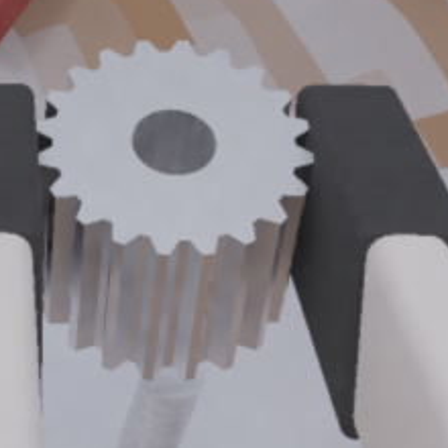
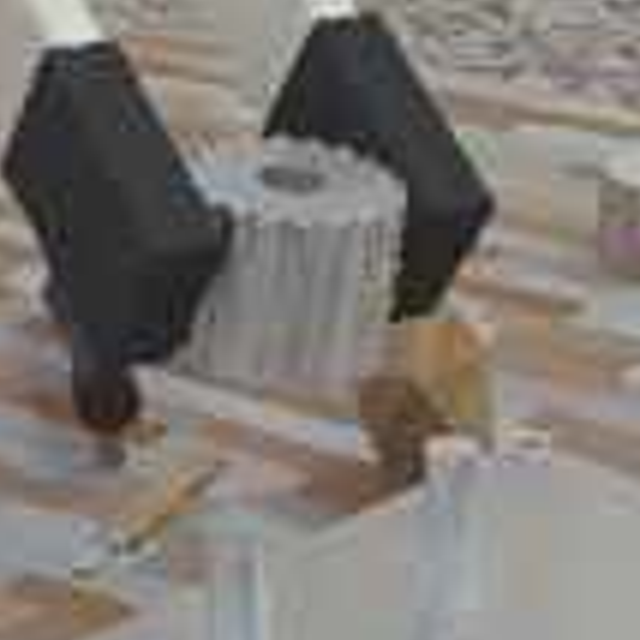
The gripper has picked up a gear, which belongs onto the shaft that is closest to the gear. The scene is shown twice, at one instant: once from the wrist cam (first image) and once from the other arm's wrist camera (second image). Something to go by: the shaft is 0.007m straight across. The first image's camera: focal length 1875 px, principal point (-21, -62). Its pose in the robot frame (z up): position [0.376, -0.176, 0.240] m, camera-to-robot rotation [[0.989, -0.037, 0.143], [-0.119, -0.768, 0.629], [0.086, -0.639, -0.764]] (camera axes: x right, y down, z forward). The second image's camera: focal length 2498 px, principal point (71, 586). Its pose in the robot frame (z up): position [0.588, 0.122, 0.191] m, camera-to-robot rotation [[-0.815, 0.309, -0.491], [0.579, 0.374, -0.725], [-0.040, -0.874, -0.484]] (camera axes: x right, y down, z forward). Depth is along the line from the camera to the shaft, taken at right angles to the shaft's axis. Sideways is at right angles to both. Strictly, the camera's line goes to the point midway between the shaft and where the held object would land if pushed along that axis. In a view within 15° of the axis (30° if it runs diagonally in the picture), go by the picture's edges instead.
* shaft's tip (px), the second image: (234, 545)
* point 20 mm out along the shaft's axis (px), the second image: (233, 392)
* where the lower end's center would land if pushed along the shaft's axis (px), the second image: (270, 528)
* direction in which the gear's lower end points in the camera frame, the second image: [-0.08, 0.85, 0.53]
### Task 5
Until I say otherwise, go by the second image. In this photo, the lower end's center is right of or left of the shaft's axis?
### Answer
right
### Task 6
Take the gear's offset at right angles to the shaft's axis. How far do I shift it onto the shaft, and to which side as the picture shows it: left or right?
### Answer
4 mm to the left
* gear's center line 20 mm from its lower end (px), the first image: (173, 143)
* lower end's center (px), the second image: (270, 343)
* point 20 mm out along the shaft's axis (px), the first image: (207, 281)
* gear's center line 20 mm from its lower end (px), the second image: (291, 181)
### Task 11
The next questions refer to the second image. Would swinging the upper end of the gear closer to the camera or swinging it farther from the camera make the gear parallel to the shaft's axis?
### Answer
farther
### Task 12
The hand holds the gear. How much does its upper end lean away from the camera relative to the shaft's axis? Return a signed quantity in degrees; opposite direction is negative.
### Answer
-2
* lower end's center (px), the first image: (158, 270)
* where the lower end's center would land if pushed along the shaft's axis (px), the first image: (123, 380)
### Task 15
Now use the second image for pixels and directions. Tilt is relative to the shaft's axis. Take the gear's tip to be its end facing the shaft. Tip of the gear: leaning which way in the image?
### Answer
Left
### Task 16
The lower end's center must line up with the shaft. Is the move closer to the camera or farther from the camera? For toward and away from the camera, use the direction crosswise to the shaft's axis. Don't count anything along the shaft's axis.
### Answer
closer
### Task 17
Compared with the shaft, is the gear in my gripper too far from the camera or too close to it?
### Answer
It's too far from the camera.
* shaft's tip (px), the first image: (174, 370)
